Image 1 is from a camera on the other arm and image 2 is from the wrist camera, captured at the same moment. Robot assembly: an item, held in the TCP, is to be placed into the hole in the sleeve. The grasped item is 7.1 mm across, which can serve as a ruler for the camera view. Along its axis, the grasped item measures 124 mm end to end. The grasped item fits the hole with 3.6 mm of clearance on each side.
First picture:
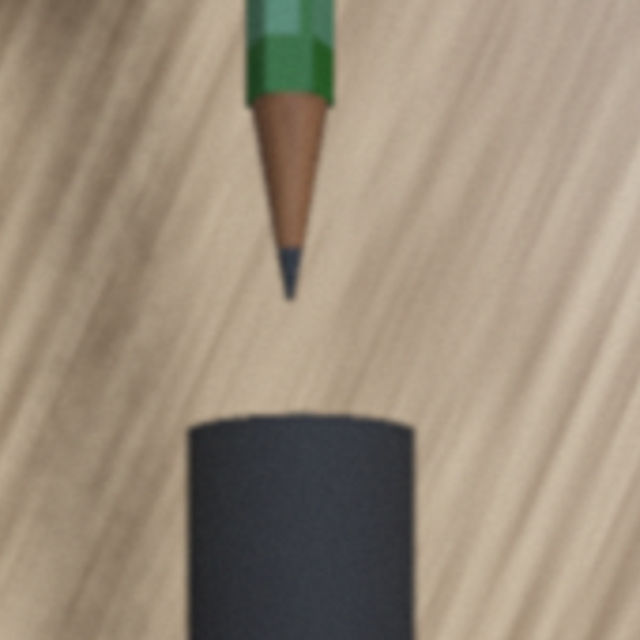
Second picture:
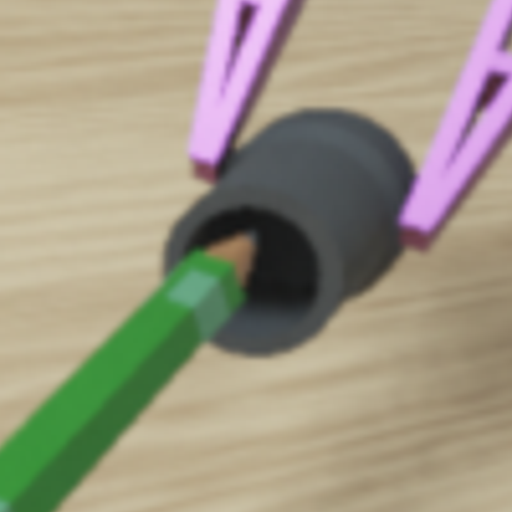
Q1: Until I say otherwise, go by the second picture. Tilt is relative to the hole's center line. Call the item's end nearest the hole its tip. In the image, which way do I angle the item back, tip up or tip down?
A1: Tip down

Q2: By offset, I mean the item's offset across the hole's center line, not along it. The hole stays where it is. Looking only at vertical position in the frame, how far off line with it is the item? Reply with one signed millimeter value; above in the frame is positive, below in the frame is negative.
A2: +6.8 mm

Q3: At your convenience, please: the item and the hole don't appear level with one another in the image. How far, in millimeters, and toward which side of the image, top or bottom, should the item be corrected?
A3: Toward the bottom, 6.8 mm

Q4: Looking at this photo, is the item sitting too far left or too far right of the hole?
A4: It's sitting too far right.
